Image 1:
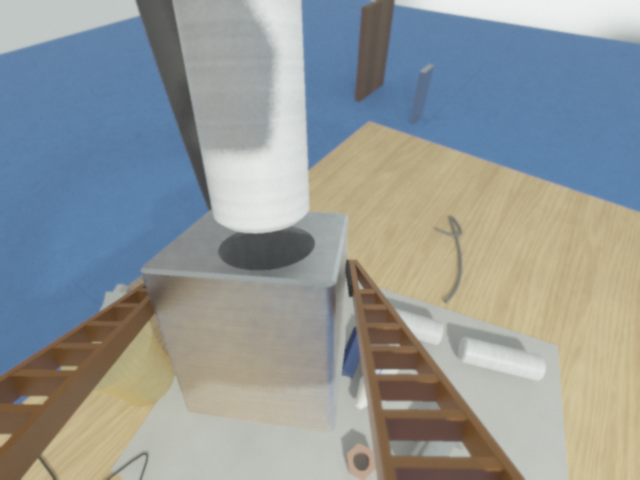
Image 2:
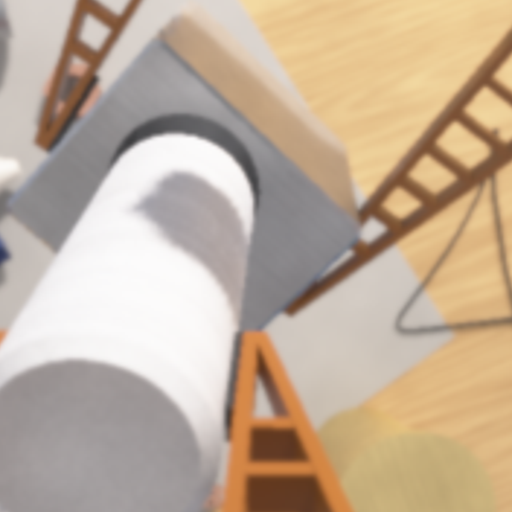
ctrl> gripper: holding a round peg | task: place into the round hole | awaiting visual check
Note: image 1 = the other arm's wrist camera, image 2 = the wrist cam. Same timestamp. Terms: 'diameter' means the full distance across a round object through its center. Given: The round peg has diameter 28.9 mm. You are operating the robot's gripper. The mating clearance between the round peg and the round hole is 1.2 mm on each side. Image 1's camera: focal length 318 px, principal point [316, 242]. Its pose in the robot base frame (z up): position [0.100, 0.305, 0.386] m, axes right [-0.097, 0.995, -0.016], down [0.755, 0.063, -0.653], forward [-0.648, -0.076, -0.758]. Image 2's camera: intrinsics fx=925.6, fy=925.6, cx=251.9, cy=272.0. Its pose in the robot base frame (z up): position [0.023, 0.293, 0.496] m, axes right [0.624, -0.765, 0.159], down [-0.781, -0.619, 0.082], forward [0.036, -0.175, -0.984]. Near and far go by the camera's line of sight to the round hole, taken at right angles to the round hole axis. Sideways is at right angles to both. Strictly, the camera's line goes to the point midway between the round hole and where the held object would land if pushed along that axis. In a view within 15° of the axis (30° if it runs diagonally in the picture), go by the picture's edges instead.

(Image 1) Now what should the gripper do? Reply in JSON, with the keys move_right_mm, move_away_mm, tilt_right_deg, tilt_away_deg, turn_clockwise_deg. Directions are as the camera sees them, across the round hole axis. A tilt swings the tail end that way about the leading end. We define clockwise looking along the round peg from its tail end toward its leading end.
{"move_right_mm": 0.4, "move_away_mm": 0.2, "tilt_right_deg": 0, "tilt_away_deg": 0, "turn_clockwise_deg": 0}
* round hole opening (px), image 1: [267, 244]
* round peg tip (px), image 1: [263, 215]
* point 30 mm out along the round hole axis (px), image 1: [257, 150]
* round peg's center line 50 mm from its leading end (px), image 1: [240, 20]
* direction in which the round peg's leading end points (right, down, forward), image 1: [0.03, 0.89, 0.46]
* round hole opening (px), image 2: [183, 189]
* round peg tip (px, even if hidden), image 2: [179, 205]
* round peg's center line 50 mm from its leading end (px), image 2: [138, 319]
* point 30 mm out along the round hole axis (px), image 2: [163, 241]
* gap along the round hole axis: 10.4 mm
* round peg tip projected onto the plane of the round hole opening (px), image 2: [185, 189]
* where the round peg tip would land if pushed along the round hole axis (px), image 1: [266, 244]
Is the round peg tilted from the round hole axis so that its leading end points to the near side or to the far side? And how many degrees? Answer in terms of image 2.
near side, 0.4°
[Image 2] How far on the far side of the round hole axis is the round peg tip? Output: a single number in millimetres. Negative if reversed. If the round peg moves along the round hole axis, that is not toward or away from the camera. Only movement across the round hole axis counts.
-0.2
